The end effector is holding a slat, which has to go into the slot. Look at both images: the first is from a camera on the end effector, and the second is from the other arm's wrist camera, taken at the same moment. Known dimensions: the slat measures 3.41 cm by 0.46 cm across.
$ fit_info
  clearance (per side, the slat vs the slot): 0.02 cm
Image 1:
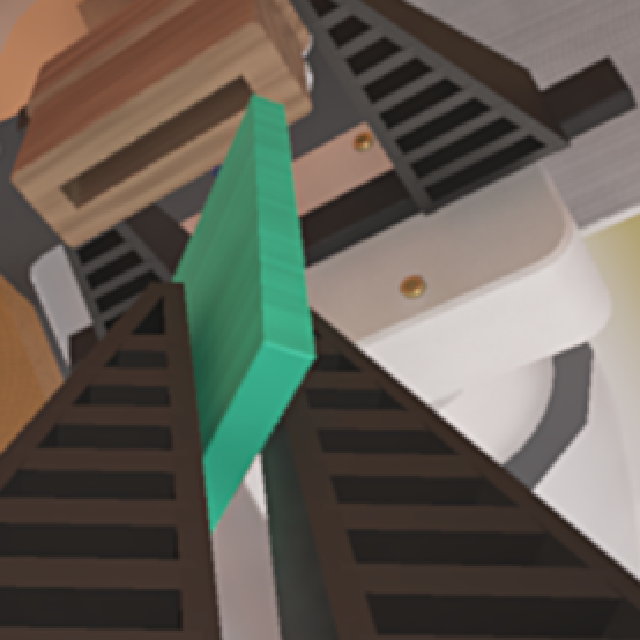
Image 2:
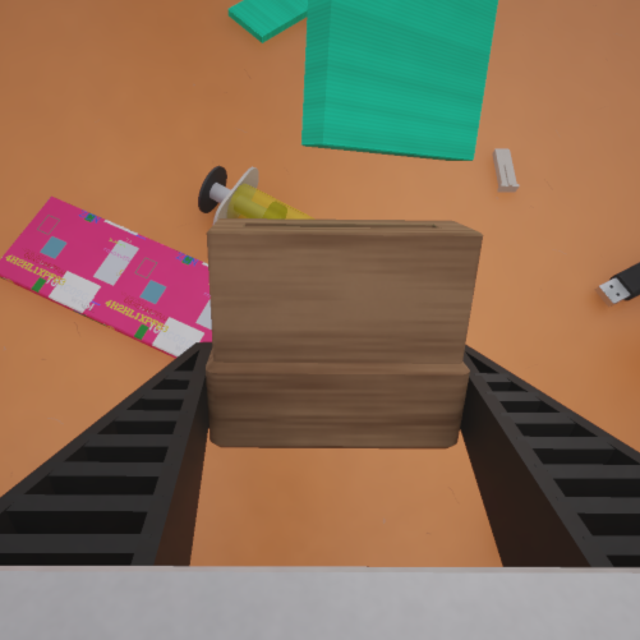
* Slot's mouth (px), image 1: (154, 146)
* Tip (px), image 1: (222, 204)
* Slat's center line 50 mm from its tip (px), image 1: (217, 439)
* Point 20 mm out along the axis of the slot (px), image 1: (145, 217)
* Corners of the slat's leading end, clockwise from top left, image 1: (252, 93), (284, 104), (195, 299), (167, 290)
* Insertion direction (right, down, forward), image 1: [0.09, -0.64, 0.77]
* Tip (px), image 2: (396, 154)
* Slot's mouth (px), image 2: (340, 225)
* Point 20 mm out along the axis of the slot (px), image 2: (347, 99)
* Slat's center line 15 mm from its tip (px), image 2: (408, 42)
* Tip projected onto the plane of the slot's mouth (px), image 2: (389, 232)
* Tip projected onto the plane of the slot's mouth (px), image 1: (222, 163)
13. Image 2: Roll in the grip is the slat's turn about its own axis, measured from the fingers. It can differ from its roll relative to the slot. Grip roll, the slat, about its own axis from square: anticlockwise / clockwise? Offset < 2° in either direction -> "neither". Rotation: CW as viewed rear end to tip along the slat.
Clockwise
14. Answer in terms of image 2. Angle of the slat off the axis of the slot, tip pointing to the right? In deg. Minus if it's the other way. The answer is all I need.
-1
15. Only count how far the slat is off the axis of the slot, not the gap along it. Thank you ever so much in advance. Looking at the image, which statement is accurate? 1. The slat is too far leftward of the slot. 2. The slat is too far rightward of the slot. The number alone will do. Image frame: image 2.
2
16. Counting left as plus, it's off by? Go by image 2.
-8.3 mm
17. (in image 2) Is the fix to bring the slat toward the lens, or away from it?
Away from the lens, 7.1 mm.
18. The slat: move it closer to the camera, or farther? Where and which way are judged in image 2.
Farther
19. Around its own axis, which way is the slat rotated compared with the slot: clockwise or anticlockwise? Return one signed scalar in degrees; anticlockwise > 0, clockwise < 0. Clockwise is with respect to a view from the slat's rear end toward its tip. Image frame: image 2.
36
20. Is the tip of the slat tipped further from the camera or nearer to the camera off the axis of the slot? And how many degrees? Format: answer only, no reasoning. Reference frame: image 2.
Nearer, 4°
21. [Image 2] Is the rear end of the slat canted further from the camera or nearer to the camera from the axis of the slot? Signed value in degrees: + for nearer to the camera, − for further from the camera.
-4
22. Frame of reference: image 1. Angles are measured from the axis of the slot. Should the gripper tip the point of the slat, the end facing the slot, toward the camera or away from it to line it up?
Toward the camera
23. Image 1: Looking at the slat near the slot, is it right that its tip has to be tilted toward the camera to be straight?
Yes
